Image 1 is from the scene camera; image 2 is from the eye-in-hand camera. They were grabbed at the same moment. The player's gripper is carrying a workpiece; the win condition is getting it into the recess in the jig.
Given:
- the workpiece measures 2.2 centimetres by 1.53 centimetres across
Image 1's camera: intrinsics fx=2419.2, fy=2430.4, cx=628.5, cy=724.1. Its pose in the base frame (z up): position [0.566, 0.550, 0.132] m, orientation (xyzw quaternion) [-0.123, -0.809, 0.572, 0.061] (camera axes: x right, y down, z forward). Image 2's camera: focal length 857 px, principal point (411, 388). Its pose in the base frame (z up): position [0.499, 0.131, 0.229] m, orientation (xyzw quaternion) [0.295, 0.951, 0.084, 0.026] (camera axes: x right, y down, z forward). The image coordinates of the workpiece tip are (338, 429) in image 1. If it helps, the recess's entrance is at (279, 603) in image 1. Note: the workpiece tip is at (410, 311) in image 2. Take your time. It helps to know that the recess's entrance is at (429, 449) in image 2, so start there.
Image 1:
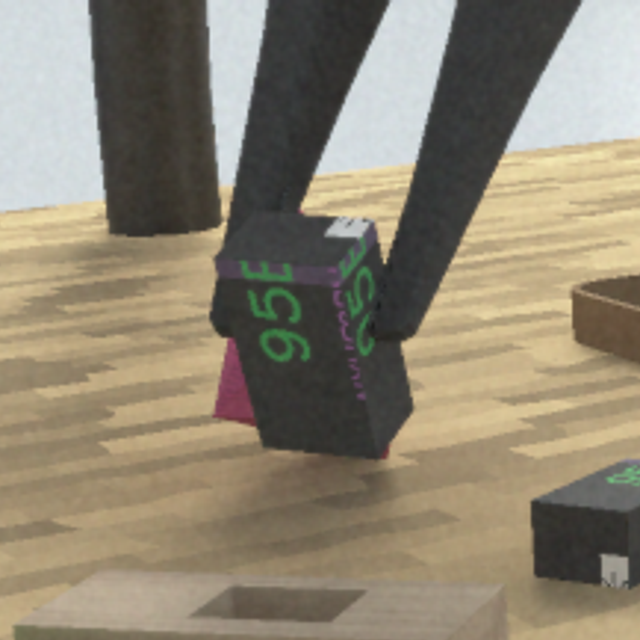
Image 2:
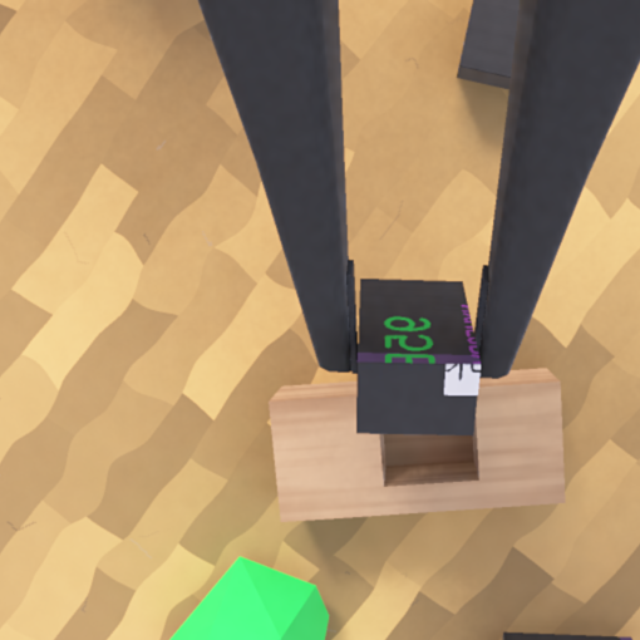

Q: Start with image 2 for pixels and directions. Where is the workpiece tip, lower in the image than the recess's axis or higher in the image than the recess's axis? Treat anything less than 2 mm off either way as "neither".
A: Higher
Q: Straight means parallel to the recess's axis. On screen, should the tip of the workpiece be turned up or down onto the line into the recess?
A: down
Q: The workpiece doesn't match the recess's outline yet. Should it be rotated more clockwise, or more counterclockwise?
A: It should be rotated more counterclockwise.
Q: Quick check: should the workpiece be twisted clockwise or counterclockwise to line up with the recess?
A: counterclockwise
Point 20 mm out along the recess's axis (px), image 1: (267, 481)
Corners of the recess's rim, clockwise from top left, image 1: (186, 617), (231, 585), (369, 590), (329, 622)
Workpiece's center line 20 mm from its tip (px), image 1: (315, 328)
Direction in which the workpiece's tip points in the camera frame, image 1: [0.12, 0.76, 0.64]
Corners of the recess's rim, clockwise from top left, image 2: (378, 419), (475, 412), (479, 480), (383, 486)
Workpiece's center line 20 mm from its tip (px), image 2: (413, 355)
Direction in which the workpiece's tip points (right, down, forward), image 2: [-0.04, -0.51, 0.86]
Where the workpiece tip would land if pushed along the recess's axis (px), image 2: (410, 304)
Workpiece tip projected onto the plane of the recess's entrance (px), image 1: (348, 541)
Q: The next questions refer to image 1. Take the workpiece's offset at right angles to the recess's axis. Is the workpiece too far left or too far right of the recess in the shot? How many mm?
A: Right, 12.3 mm
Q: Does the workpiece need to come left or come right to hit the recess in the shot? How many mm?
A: Left, 12.3 mm
